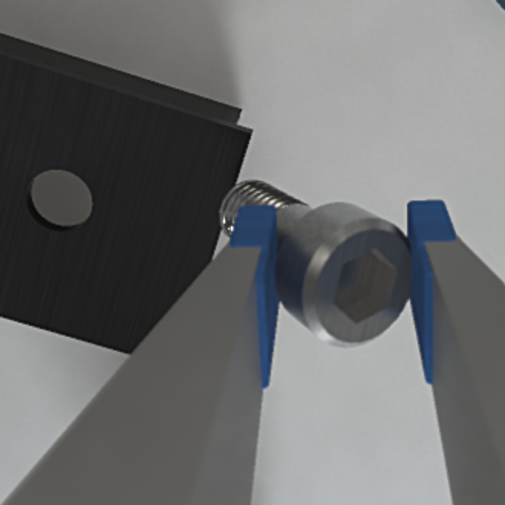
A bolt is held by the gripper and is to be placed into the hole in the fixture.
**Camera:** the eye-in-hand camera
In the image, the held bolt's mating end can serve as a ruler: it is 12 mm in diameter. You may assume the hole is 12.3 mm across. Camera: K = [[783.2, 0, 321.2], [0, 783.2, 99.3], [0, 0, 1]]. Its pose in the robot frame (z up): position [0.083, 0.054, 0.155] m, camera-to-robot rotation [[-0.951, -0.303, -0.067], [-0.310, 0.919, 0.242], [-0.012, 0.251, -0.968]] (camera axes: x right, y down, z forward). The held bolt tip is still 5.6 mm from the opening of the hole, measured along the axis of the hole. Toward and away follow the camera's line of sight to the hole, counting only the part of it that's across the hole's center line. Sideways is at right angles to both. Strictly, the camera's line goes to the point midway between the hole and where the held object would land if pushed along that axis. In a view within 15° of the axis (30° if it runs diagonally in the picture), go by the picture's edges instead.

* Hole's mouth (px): [59, 201]
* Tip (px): [248, 210]
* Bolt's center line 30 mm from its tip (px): [336, 267]
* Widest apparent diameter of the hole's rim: 67 px
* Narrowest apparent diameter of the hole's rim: 60 px
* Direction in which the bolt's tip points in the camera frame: [-0.50, -0.15, 0.85]
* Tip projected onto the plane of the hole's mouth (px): [251, 198]
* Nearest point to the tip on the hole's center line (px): [48, 212]
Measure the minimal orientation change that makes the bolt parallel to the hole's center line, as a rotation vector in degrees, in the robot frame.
[-13, 28, 0]
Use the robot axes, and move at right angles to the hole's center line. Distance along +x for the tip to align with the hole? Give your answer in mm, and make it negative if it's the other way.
33.8
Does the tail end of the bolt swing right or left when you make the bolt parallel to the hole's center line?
Left
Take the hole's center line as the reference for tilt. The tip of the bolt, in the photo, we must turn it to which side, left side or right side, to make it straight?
right
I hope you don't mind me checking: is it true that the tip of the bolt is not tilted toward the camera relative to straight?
Yes
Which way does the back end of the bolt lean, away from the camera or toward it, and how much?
Toward the camera, 20 degrees.
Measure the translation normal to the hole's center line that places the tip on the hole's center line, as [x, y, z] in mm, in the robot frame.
[33.8, 11.6, 0.0]
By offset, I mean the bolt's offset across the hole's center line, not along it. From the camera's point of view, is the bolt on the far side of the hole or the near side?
The near side
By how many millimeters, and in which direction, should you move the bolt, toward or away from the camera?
18.8 mm away from the camera
